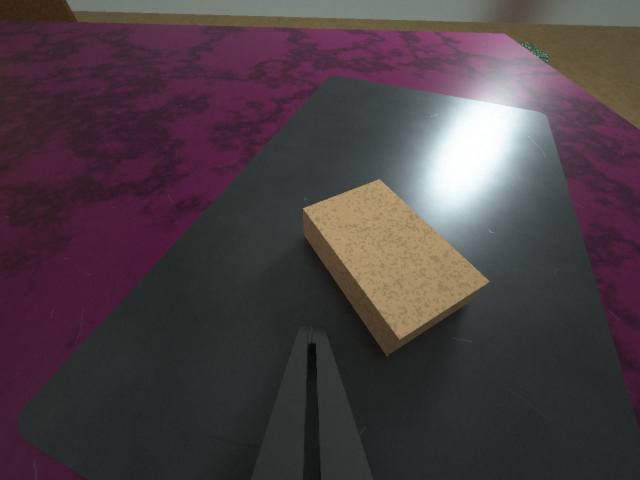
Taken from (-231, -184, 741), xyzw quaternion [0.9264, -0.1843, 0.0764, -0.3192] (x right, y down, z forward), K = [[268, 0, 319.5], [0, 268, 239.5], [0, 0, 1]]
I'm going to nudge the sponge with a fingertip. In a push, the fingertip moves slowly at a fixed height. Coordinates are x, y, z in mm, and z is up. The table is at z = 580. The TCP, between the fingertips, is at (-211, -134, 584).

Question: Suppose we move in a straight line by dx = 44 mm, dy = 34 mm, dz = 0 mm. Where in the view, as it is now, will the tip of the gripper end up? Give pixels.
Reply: (351, 263)

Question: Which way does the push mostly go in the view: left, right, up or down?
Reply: up

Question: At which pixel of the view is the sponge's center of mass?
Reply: (382, 254)

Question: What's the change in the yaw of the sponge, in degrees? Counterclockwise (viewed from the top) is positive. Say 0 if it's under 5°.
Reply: -15

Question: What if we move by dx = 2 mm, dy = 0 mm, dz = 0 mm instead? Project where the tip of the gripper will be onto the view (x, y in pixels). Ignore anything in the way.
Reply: (314, 332)
